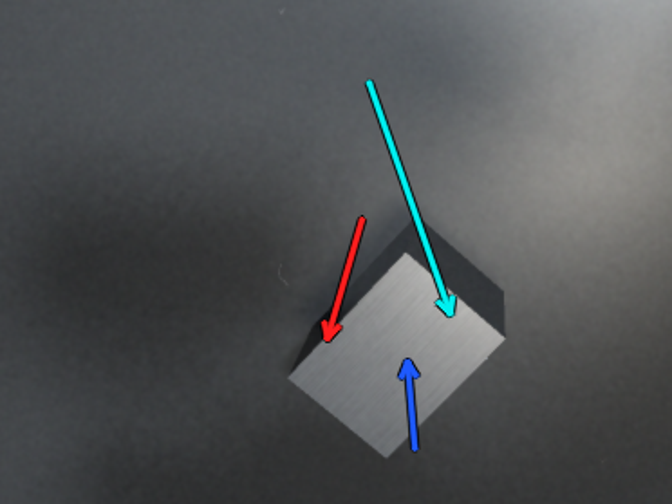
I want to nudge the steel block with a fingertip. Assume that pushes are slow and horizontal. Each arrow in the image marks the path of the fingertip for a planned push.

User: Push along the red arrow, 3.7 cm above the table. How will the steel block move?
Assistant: It slides, and turns counterclockwise by about 10° (seen from above).
